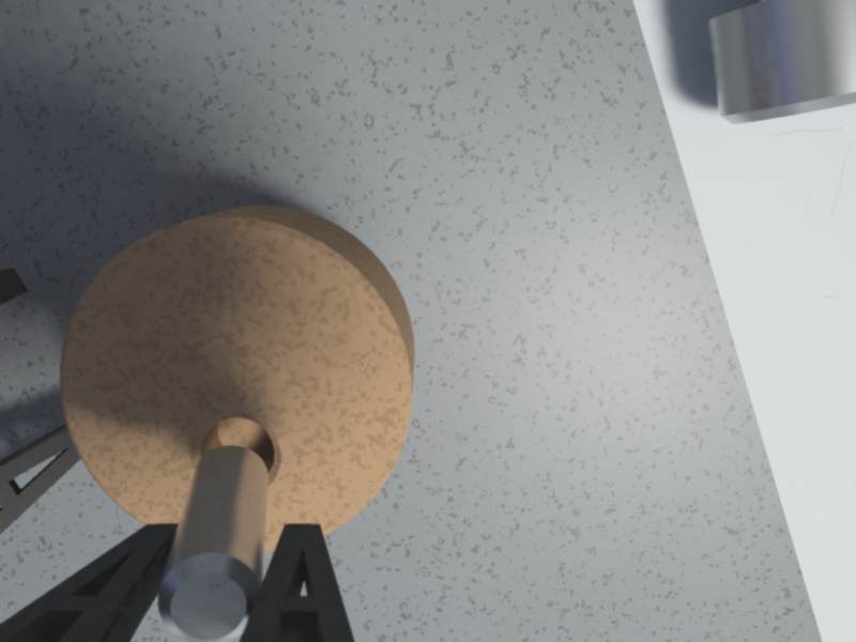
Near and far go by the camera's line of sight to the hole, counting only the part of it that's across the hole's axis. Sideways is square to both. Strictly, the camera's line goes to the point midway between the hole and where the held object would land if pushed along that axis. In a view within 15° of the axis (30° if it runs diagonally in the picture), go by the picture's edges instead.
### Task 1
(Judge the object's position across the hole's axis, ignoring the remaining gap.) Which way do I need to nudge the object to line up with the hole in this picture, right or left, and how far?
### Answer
Left, 1 mm

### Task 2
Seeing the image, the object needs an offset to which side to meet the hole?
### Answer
The left

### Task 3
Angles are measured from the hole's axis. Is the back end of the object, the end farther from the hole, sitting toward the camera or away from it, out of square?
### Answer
Toward the camera

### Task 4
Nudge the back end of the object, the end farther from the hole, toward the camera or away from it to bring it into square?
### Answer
Away from it

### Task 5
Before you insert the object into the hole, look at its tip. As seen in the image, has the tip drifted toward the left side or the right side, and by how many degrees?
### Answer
The left side, 8 degrees

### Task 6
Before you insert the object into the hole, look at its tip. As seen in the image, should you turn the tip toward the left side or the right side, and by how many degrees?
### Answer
The right side, 8 degrees

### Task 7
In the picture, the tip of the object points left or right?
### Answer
left

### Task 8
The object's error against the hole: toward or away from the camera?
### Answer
Toward

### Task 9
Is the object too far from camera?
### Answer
No

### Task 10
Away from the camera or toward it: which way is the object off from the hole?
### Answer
toward
